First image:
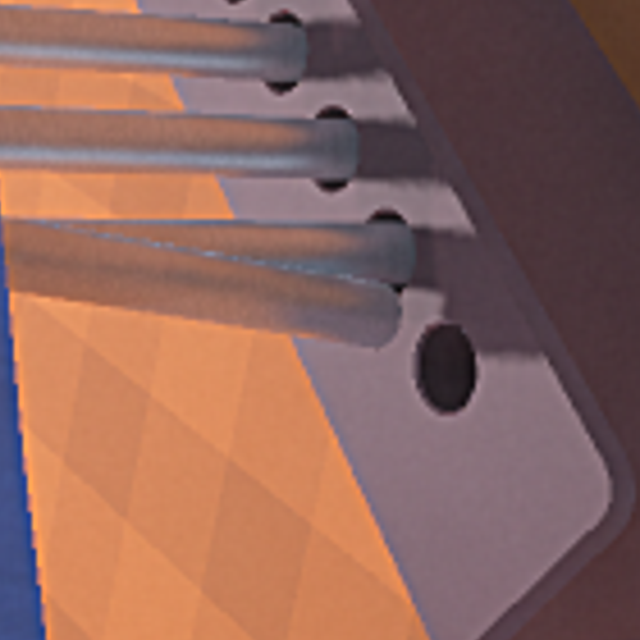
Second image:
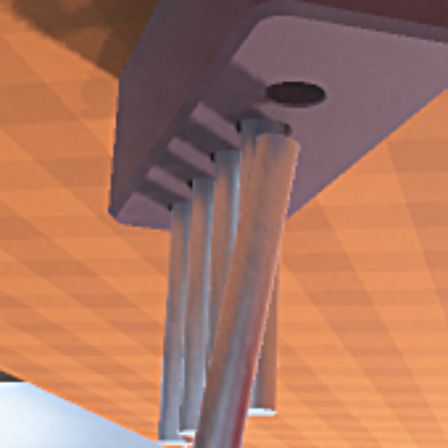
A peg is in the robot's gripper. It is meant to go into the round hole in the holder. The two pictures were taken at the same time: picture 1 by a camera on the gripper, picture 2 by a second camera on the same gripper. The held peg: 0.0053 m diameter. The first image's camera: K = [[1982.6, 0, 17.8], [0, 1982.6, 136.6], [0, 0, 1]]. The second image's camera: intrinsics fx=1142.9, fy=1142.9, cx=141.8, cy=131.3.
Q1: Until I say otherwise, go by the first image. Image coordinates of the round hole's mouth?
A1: [444, 368]
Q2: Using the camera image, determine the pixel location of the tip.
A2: [378, 315]
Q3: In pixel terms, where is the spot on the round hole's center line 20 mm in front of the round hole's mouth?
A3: [234, 374]
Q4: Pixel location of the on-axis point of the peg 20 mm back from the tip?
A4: [179, 282]
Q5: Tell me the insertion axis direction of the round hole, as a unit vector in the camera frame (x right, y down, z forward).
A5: [0.88, 0.03, 0.47]
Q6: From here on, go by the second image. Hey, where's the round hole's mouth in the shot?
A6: [294, 95]
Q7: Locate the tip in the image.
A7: [277, 142]
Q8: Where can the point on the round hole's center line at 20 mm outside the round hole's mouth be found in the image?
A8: [290, 260]
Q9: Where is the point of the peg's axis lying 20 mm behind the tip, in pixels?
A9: [245, 302]
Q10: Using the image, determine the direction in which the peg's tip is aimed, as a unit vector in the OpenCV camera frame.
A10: [0.22, -0.91, 0.35]
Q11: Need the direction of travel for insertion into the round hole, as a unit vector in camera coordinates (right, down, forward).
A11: [0.07, -0.92, 0.38]
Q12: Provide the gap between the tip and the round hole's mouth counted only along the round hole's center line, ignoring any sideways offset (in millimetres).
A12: 4 mm
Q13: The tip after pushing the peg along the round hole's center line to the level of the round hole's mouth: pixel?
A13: [278, 111]
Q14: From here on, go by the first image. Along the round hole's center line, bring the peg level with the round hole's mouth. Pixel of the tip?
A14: [418, 315]
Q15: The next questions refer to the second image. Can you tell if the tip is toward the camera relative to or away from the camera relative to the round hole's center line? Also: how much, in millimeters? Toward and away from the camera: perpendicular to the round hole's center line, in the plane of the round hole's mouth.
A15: Away, 5 mm
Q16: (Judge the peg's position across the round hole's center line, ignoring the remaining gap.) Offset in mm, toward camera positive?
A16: -5 mm
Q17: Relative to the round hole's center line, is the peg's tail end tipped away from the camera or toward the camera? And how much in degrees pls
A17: Away, 0.4°
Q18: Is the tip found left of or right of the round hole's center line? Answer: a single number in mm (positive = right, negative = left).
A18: -2
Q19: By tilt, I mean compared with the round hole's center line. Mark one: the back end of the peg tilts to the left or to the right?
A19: left
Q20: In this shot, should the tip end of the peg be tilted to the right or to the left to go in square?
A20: It should be tilted to the left.
